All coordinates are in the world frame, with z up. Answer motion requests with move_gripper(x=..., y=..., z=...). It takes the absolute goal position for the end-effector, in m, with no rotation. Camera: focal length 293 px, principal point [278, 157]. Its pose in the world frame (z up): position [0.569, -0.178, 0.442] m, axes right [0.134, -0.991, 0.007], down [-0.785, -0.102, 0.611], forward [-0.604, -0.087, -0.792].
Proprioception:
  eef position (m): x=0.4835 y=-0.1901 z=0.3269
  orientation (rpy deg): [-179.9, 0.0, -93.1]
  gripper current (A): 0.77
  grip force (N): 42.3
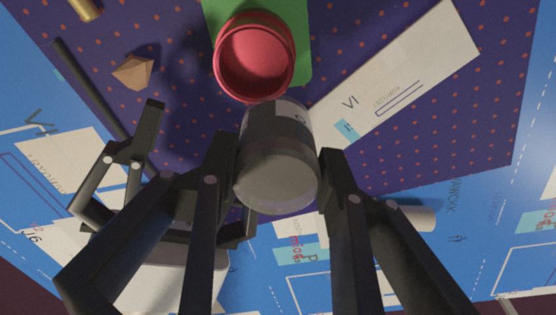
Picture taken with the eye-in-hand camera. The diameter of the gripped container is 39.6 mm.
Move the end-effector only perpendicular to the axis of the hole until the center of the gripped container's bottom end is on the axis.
move_gripper(x=0.5014, y=-0.1731, z=0.3269)
